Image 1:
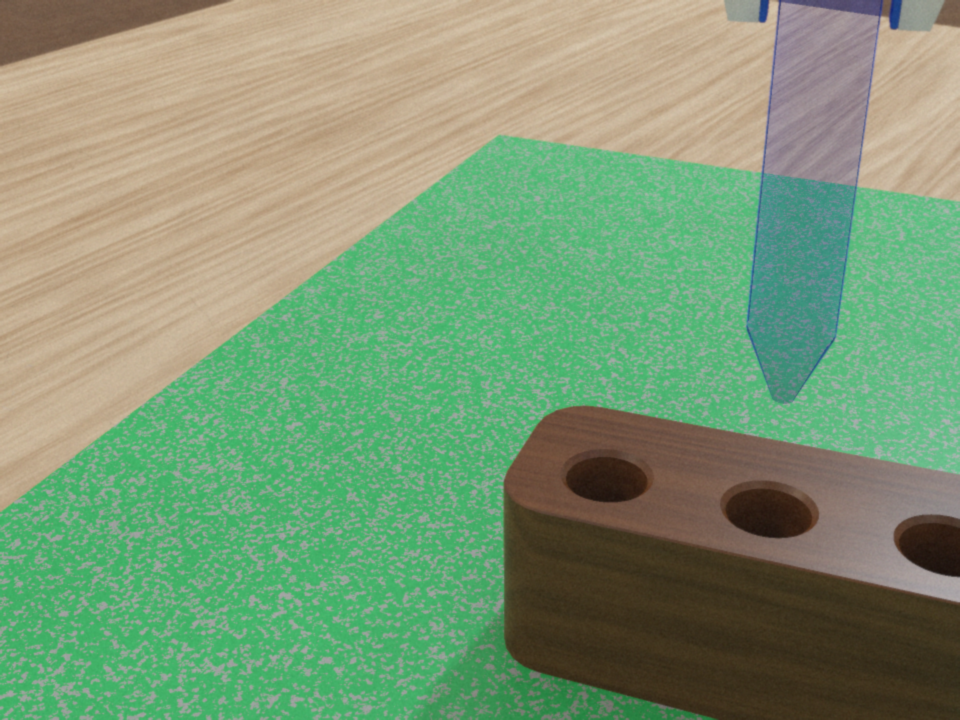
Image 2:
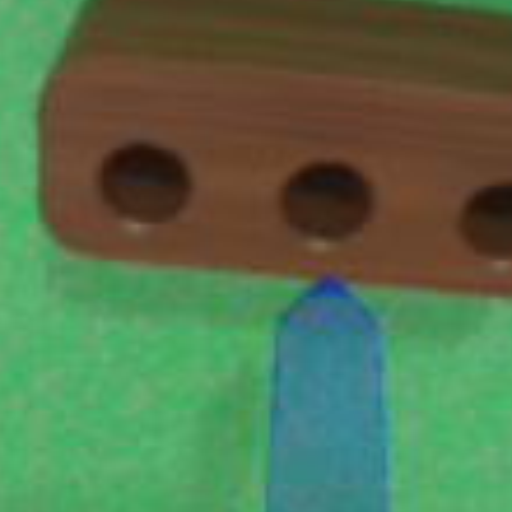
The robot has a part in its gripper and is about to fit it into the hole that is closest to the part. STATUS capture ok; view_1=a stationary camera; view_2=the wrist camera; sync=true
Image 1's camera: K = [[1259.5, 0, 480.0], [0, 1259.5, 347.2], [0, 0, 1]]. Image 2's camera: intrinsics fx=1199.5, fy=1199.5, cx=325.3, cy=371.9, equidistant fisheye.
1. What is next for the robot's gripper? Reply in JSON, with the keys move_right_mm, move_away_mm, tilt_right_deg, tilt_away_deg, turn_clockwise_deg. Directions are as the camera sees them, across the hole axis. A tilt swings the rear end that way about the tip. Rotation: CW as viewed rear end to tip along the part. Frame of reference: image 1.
{"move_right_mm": 0.0, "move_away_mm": -0.2, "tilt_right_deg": 0, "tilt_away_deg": 0, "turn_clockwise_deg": 0}
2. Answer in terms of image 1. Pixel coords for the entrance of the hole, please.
[769, 508]
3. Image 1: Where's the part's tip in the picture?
[782, 398]
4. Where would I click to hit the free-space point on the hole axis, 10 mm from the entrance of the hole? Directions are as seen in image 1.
[774, 463]
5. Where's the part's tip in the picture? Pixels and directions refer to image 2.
[327, 284]
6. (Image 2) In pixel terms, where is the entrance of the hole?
[327, 205]
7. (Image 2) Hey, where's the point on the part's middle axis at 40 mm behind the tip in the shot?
[326, 462]
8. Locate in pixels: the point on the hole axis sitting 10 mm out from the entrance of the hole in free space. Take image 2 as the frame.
[327, 237]
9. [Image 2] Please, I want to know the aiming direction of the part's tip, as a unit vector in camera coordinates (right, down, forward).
[0.00, -0.63, 0.78]
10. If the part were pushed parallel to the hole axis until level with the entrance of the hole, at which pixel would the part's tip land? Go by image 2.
[327, 204]
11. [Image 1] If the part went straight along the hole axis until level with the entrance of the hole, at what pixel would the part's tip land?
[769, 507]
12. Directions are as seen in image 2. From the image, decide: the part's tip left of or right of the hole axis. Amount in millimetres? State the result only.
0 mm
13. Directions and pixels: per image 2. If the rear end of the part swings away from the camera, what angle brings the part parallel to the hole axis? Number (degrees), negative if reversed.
0
